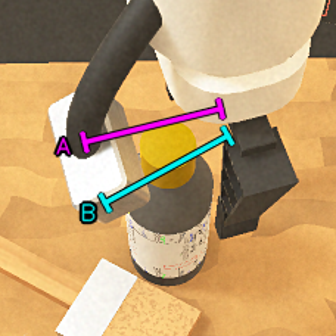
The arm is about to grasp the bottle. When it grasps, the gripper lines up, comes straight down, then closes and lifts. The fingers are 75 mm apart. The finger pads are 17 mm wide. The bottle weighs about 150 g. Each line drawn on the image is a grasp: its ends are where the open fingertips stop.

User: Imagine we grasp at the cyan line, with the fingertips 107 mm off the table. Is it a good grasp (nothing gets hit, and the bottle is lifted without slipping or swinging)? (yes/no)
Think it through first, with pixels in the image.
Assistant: Open fingertips: (105, 202) and (227, 135)
Way in: clear.
The fingers overlap it by 24 mm from their tips.
Width at the pads: 29 mm
Once gripped, the pads press on it about 30° from head-on.
Weight: about 150 g
Center of mass: (168, 212), 0 mm horizontally from the middle of where it's gripped
The pads can hold that.
Answer: yes
